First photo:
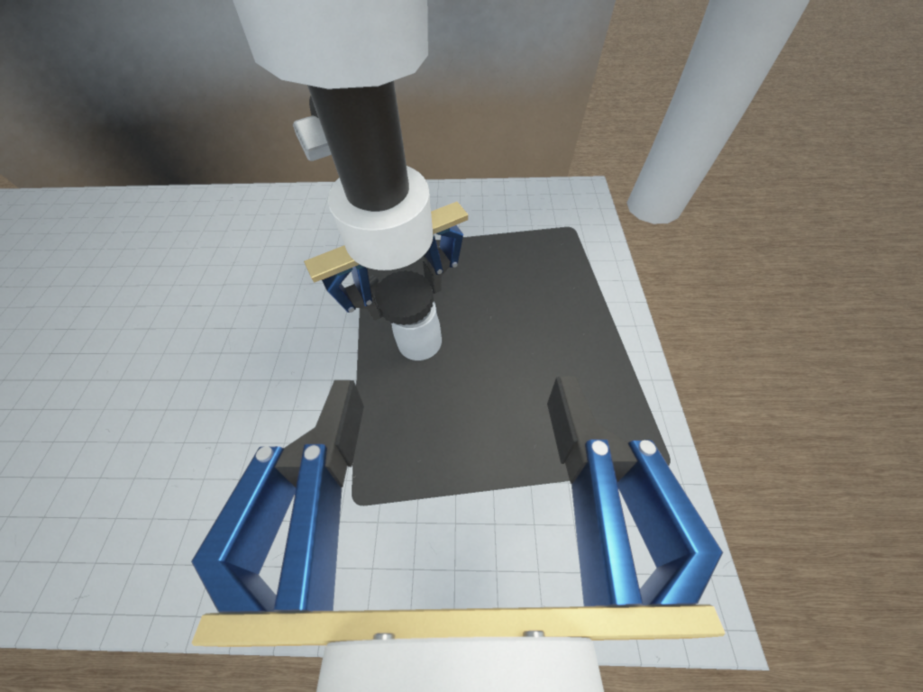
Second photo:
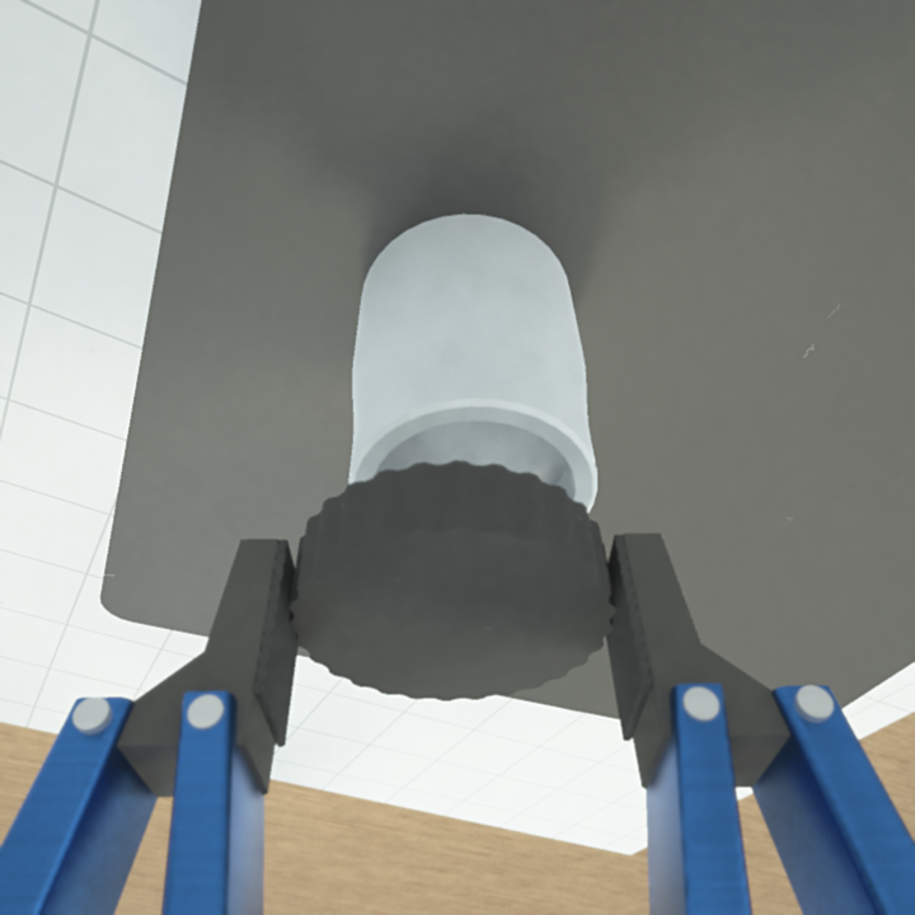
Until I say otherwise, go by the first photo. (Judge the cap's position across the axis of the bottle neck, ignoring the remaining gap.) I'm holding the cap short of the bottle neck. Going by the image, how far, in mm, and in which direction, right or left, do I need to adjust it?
4.0 mm, right
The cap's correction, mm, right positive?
4.0 mm
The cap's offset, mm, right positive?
-4.0 mm
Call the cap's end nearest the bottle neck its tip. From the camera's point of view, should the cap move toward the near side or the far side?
Toward the far side.
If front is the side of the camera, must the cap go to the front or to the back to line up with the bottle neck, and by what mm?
To the back, 1.4 mm.
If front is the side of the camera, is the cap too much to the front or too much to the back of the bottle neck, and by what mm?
Too much to the front, 1.4 mm.
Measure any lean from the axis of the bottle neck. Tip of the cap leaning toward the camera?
No
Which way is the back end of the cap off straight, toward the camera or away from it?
Toward the camera, by 2°.
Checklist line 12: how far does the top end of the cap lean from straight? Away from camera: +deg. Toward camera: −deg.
-2°
